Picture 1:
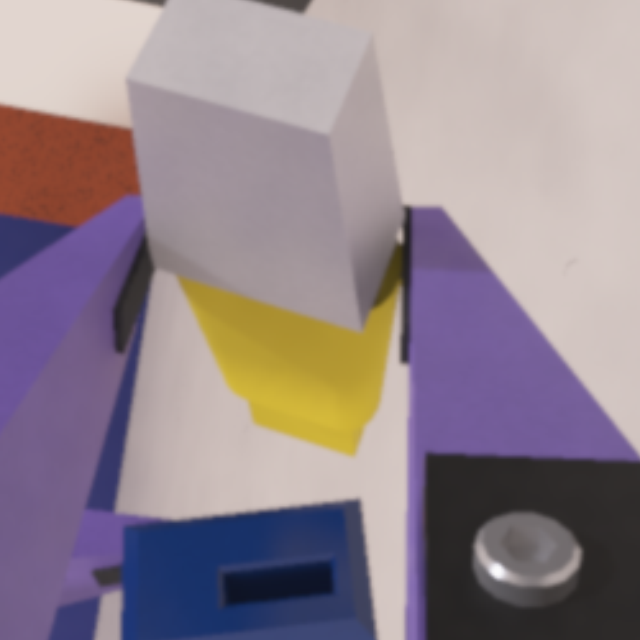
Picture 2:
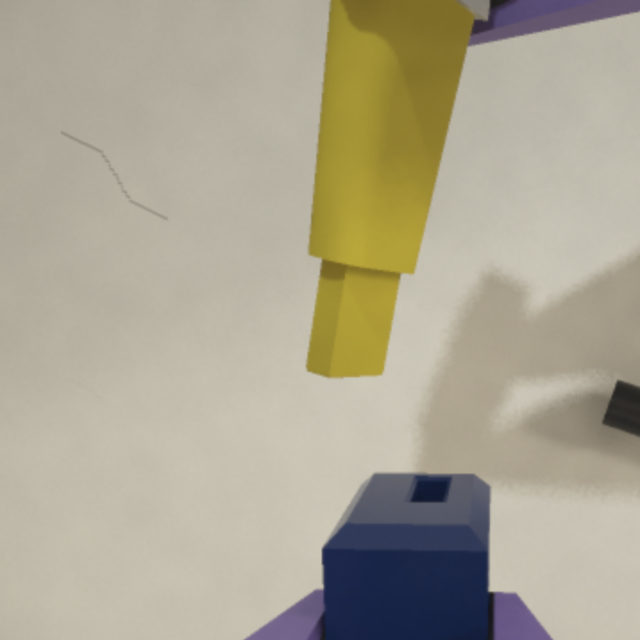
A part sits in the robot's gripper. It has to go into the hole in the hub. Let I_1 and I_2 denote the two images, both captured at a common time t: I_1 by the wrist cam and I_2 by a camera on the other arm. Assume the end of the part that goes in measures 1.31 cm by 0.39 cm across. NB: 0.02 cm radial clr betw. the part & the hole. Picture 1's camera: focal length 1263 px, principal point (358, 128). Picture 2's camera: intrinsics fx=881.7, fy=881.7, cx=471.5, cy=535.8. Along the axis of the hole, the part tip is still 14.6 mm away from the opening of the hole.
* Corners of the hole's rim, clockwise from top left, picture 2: (417, 476), (448, 477), (442, 501), (408, 501)
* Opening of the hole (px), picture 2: (429, 488)

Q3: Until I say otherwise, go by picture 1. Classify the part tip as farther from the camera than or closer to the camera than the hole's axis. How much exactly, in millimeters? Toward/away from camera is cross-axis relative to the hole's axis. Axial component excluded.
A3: 11.5 mm farther

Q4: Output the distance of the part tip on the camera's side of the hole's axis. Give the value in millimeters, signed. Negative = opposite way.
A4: -11.5
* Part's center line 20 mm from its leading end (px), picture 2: (370, 222)
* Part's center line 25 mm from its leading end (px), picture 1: (296, 342)
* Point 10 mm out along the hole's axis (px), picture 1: (271, 541)

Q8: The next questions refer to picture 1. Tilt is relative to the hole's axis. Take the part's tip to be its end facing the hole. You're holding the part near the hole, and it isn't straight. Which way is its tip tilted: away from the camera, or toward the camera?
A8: away
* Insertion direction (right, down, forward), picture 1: [0.04, 0.71, 0.71]
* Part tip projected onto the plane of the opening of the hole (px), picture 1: (316, 488)

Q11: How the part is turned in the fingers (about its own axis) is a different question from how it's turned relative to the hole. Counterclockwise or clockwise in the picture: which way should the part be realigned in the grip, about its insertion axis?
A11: counterclockwise
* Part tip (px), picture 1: (309, 427)
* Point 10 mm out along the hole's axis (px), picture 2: (429, 415)
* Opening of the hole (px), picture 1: (277, 580)
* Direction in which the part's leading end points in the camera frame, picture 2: [-0.21, 0.93, 0.31]
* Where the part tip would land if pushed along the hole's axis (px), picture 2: (349, 477)
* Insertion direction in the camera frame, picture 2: [-0.01, 0.96, 0.30]
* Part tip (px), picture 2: (345, 373)

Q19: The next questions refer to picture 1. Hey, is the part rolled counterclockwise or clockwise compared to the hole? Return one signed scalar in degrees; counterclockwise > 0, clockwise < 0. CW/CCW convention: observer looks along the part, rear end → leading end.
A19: -26

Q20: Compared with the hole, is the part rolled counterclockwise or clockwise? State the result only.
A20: Clockwise

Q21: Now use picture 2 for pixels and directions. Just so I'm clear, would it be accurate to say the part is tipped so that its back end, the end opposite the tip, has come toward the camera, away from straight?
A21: Yes

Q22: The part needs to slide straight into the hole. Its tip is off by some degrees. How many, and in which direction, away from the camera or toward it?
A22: 2 degrees, away from the camera.

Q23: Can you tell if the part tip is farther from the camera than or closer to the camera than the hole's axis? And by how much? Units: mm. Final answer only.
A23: 7.2 mm farther

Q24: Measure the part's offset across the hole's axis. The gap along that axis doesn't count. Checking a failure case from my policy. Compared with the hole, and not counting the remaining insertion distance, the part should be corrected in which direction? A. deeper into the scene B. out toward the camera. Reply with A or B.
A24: B
